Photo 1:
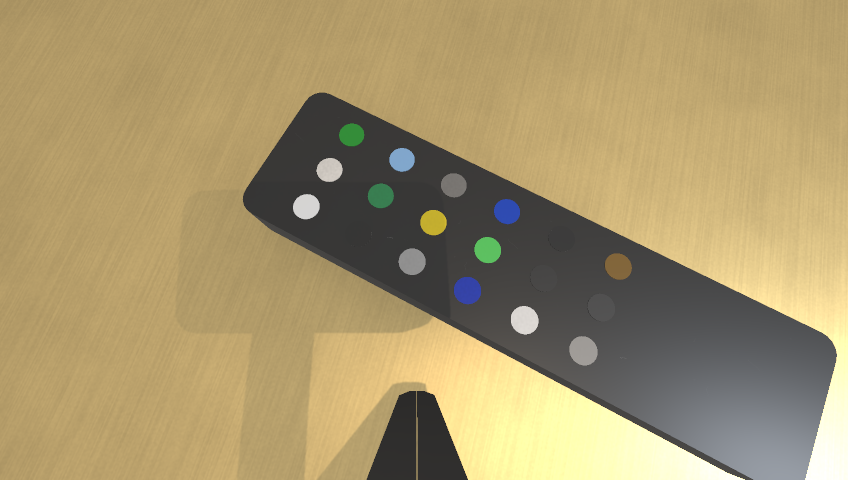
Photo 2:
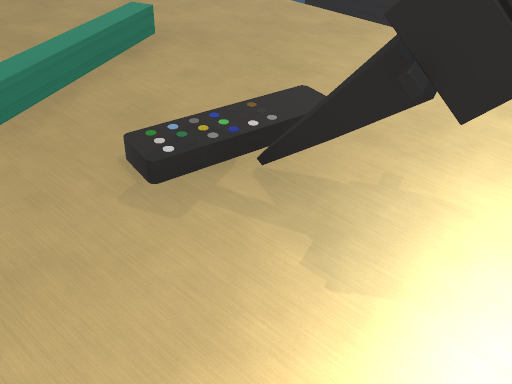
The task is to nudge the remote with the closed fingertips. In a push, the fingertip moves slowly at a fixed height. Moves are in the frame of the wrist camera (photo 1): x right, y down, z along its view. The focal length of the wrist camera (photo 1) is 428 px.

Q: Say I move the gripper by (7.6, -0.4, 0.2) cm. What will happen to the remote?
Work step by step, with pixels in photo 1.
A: The push goes from (416, 396) to (704, 380).
In photo 1, it goes mostly right.
The center of mass is at (521, 276).
The push's line passes below the center of mass.
Pushing right, below the center of mass, turns it counterclockwise.
Answer: It slides, and turns counterclockwise by about 10° (seen from above).

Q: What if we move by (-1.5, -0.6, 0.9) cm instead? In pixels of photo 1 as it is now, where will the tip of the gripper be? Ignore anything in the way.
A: (361, 364)
